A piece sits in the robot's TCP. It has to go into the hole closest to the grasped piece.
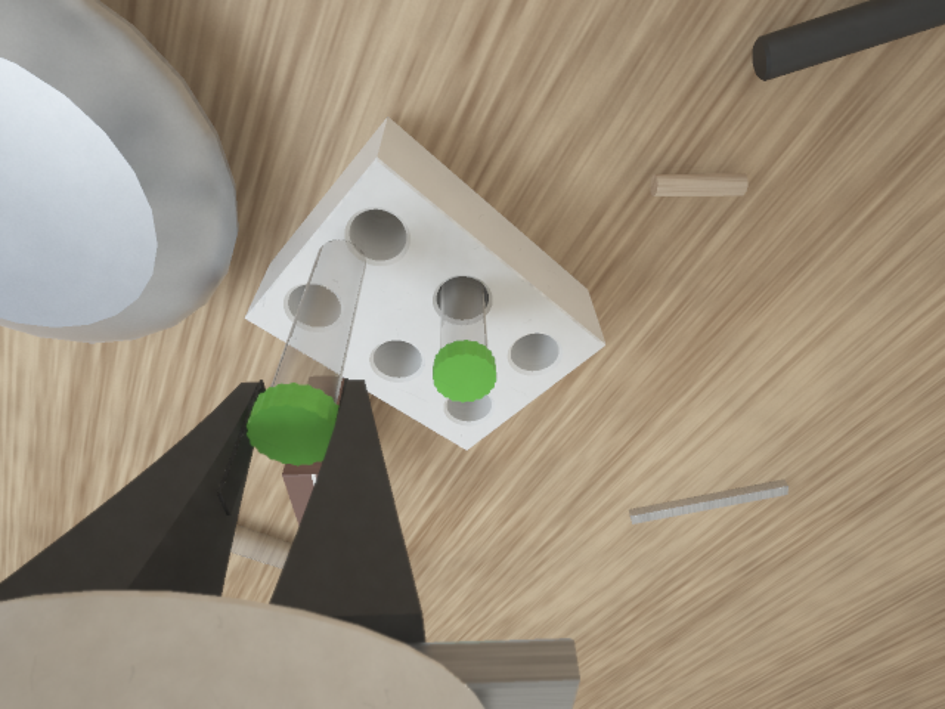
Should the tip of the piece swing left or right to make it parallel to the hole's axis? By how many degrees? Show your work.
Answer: Tip at x=342, y=259
50 mm back along its center line: x=311, y=369
If it were straight, that would be at x=311, y=368
The difference has a component of 0.1 px right
At about 4.41 px/mm, that's 0.1 / 4.41 = 0.0 mm
Its tail end leans asin(0.0 / 50) = 0° that way
Answer: 0 deg

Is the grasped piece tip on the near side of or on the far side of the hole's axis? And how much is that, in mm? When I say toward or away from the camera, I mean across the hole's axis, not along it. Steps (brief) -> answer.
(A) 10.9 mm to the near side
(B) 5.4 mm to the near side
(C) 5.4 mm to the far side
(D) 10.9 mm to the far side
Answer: Tip at x=342, y=259, hole at x=377, y=237
Gap along the axis ≈ 9.4 mm
Pushed straight in, it lands at x=346, y=244
Its miss has a component of 15.2 px to the far side
Scale that way ≈ 2.82 px/mm
Offset = 15.2 / 2.82 = 5.4 mm
Answer: C

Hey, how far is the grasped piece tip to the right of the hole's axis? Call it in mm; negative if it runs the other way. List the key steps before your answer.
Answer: Tip at x=342, y=259, hole at x=377, y=237
Gap along the axis ≈ 9.4 mm
Pushed straight in, it lands at x=346, y=244
Its miss has a component of 28.7 px left
Scale that way ≈ 3.29 px/mm
Offset = 28.7 / 3.29 = 8.7 mm
Answer: -8.7
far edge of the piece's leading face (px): x=338, y=277
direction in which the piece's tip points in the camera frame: [-0.03, -0.64, 0.77]
